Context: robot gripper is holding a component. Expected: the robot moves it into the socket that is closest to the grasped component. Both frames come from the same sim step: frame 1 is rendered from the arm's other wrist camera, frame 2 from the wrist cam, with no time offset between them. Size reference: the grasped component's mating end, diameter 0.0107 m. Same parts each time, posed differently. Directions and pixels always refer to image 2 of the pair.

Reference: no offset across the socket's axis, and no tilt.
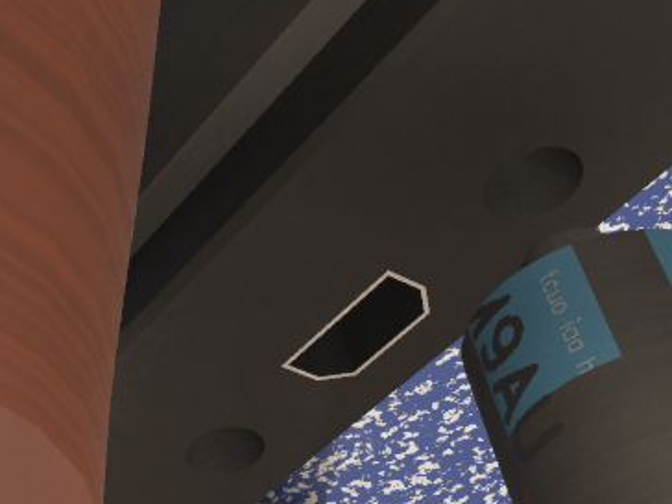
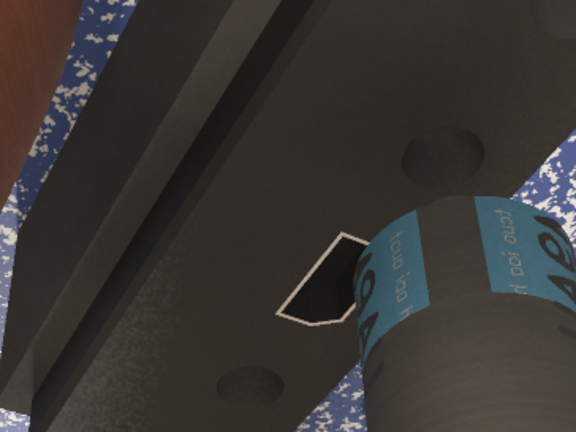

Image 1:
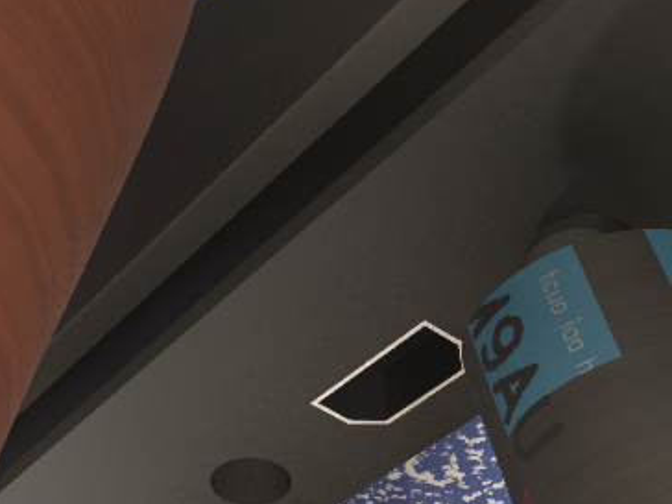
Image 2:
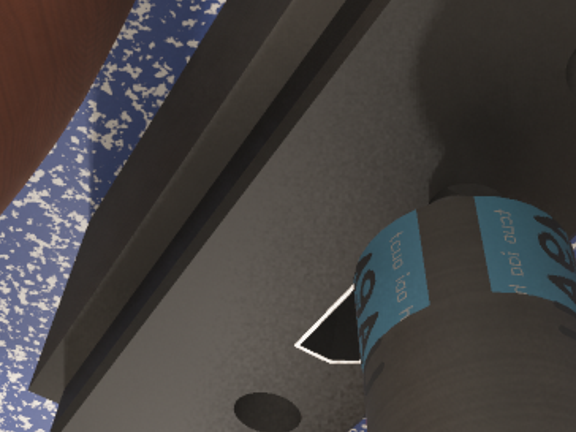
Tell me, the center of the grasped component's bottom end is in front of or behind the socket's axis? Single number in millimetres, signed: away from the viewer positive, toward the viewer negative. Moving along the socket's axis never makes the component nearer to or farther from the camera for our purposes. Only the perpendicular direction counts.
-0.2

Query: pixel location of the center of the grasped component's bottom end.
[453, 222]

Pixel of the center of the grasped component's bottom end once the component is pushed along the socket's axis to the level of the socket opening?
[454, 213]

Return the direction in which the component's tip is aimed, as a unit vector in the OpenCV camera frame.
[-0.04, -0.80, 0.60]

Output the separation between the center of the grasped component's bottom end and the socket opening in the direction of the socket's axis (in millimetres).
1.7 mm

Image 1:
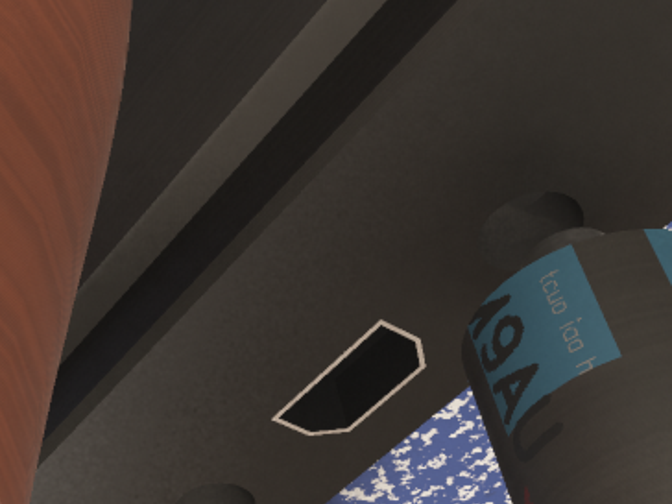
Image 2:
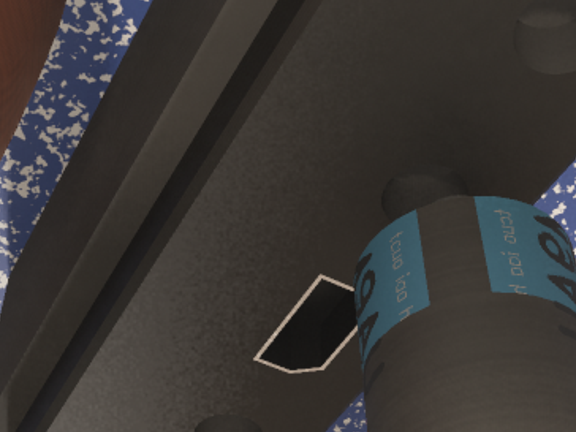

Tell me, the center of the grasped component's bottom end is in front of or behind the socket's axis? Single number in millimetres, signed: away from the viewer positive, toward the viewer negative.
2.4

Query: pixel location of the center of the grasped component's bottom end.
[453, 222]

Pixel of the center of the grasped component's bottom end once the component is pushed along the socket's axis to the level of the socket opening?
[452, 208]

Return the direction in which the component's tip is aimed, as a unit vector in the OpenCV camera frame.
[-0.04, -0.80, 0.60]

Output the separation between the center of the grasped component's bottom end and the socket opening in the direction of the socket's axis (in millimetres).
2.8 mm
